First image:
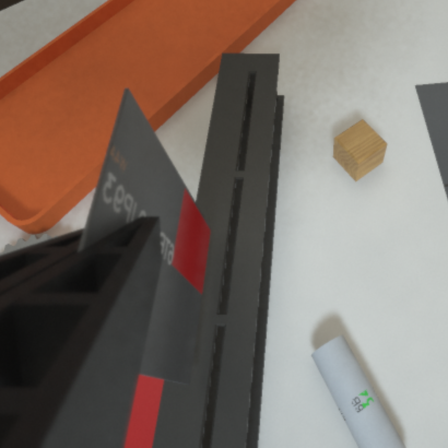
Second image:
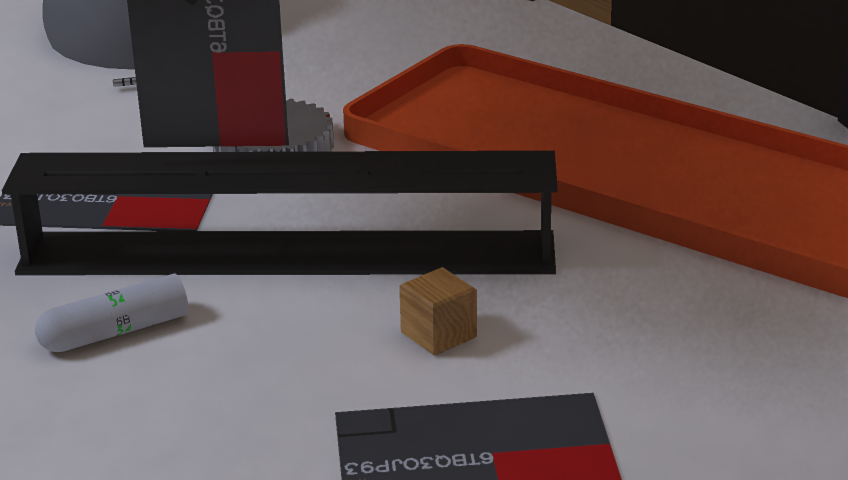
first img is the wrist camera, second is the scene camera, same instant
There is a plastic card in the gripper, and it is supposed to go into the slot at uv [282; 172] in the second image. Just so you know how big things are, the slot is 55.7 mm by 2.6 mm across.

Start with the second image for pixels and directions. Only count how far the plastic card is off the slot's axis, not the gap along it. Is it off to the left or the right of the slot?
left

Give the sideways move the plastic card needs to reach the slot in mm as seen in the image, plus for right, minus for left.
+23.6 mm

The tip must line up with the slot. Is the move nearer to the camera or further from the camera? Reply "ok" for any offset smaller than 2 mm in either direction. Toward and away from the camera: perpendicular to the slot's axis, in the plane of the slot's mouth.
nearer
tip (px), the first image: (200, 299)
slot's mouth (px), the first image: (231, 240)
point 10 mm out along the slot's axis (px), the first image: (226, 231)
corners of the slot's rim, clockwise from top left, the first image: (236, 178), (242, 178), (225, 312), (218, 312)
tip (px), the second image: (216, 146)
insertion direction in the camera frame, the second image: [0.02, 0.87, 0.50]
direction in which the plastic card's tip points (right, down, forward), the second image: [0.02, 0.87, 0.50]
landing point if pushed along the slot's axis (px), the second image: (217, 164)
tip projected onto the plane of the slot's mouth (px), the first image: (205, 304)
